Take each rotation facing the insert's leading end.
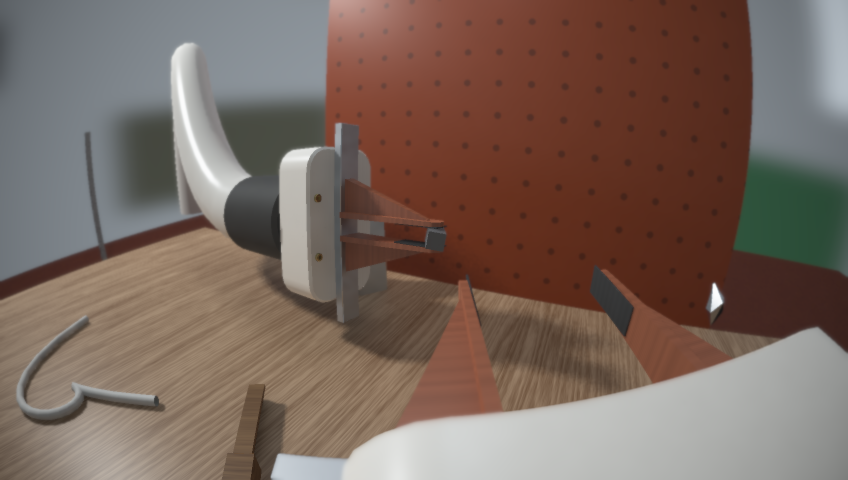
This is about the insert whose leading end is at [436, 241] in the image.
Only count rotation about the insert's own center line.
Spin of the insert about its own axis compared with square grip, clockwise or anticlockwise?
clockwise
